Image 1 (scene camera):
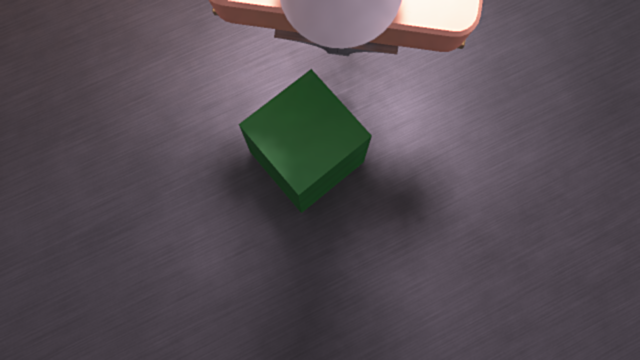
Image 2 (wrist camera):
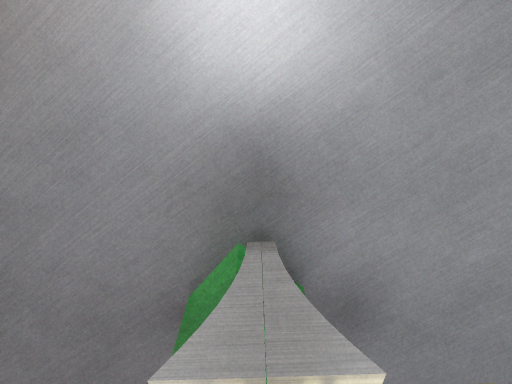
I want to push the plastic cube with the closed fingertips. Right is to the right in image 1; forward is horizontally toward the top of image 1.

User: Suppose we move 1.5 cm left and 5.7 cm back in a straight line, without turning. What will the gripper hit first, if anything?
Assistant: The plastic cube
